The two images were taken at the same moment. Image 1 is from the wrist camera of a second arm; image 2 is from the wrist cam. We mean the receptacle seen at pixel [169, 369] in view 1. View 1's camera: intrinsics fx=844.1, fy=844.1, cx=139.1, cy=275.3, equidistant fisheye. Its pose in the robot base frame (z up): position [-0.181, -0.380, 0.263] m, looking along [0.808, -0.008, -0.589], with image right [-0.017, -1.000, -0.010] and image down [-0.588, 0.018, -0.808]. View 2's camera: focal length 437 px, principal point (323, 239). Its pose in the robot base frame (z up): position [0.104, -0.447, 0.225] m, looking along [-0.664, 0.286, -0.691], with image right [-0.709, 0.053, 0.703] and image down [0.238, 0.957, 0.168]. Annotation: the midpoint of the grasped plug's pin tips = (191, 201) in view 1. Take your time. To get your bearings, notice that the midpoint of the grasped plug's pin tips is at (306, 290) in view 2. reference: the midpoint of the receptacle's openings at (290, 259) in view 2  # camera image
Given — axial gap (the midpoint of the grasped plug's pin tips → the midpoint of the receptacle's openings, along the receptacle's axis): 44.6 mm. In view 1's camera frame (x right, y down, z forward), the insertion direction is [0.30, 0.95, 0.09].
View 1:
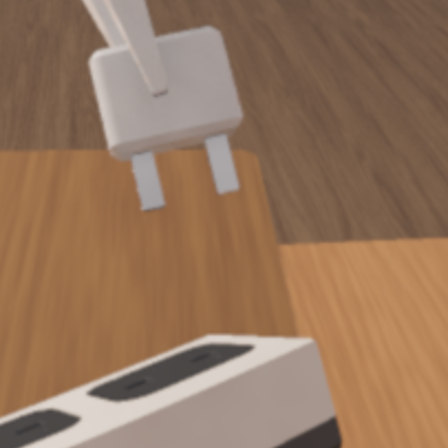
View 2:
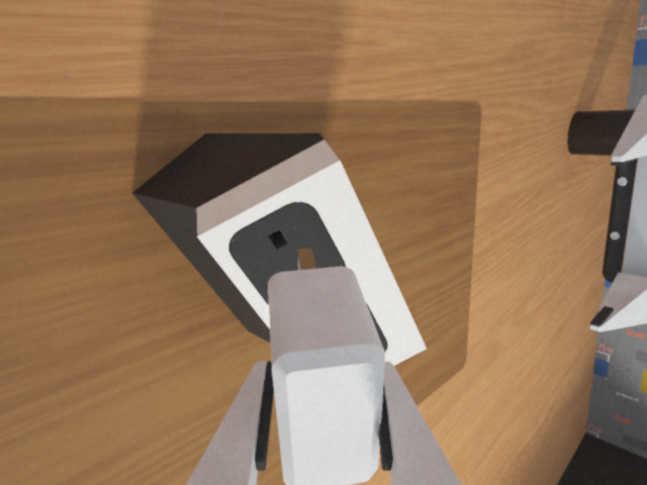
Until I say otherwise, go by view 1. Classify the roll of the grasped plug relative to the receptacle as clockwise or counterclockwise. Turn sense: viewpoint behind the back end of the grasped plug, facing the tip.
Clockwise
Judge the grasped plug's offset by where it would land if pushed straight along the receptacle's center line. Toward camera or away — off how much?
4.0 mm away from the camera.
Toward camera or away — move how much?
4.0 mm toward the camera.
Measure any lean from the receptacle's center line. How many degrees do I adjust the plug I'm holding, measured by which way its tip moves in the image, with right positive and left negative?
4°
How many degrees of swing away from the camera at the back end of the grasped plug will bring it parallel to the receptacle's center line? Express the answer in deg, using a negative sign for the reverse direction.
-6
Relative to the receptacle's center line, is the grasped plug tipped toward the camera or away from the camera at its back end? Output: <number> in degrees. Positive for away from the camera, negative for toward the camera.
6
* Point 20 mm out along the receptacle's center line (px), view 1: (149, 304)
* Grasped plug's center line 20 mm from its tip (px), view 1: (175, 134)
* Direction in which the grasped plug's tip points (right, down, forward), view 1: [0.23, 0.97, -0.02]
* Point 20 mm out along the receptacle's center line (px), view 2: (301, 291)
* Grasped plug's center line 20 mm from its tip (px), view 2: (314, 336)
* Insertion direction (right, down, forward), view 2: [-0.25, -0.52, 0.82]
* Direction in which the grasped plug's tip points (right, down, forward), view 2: [-0.14, -0.47, 0.87]
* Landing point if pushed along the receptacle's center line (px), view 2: (280, 216)
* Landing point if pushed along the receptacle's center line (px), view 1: (235, 347)
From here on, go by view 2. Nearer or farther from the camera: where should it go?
farther
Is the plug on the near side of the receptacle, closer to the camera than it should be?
Yes
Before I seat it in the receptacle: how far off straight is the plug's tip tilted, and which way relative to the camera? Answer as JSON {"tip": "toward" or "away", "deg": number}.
{"tip": "away", "deg": 5}
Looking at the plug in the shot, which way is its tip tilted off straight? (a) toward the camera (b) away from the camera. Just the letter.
b
